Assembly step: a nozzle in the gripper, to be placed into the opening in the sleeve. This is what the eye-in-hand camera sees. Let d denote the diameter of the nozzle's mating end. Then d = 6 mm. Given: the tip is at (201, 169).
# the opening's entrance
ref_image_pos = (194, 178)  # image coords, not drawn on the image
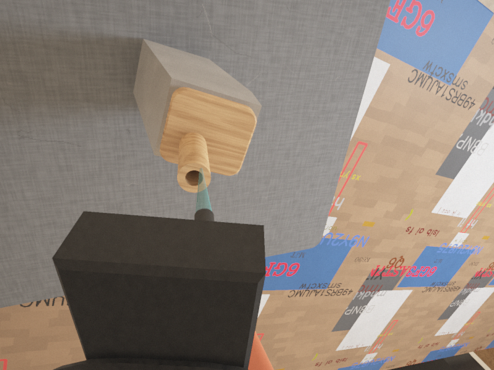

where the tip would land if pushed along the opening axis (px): (200, 165)

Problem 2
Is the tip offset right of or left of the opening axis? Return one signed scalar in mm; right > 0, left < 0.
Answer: 3

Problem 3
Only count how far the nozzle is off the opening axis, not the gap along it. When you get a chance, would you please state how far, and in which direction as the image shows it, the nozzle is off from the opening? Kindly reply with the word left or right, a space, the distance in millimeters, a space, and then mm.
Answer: right 3 mm
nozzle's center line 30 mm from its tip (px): (203, 212)
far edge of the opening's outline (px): (194, 186)
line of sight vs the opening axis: 27 degrees

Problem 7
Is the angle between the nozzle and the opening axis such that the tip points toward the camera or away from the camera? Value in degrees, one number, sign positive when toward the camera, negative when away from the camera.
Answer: 6

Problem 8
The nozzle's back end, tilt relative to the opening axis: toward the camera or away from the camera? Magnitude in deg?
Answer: away, 6 degrees

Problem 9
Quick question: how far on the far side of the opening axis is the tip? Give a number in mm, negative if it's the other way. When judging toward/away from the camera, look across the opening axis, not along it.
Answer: -6

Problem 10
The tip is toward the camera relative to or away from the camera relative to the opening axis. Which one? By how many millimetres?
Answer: toward, 6 mm
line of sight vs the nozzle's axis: 32 degrees
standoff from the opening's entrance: 4 mm
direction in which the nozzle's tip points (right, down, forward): [-0.16, -0.57, 0.80]
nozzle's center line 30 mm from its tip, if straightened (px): (203, 204)
